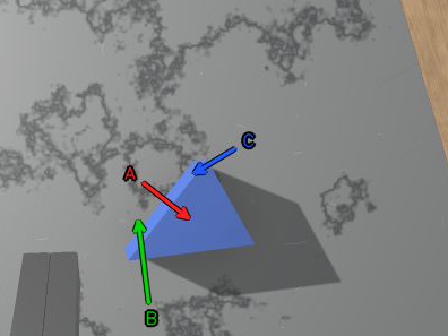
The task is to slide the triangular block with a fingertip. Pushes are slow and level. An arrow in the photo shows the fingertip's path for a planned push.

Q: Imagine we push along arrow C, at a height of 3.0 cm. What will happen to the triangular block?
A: It slides, and turns counterclockwise by about 30° (seen from above).
